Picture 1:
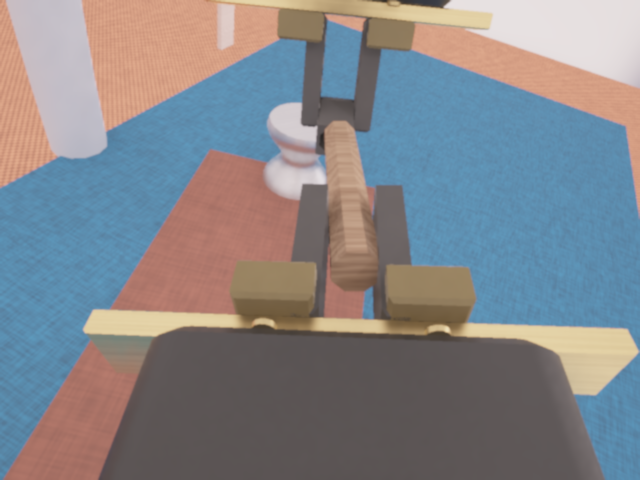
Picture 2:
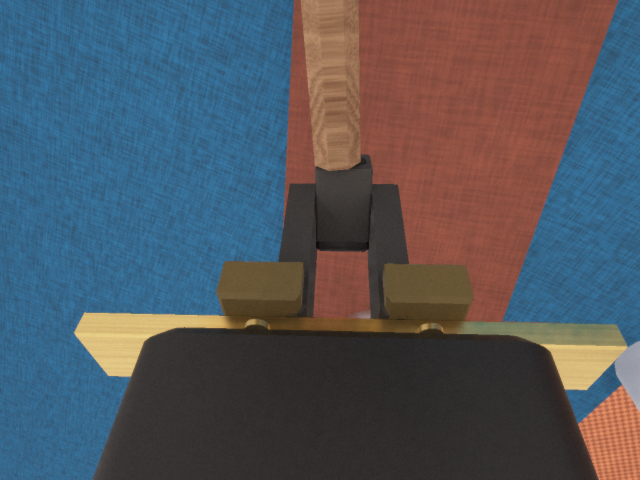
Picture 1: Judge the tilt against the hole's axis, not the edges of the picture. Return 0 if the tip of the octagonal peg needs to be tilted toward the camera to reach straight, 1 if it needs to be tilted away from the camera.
0

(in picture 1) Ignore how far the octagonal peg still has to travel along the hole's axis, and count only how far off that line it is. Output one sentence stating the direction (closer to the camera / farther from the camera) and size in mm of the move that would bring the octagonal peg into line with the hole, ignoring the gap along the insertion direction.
Move it 4.3 mm farther from the camera.

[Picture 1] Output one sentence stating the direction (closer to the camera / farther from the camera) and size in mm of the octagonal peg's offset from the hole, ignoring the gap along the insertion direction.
The octagonal peg is 4.3 mm closer to the camera.

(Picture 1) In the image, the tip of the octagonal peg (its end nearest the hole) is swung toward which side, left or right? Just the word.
left

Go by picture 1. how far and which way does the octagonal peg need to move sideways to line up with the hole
2.1 mm left
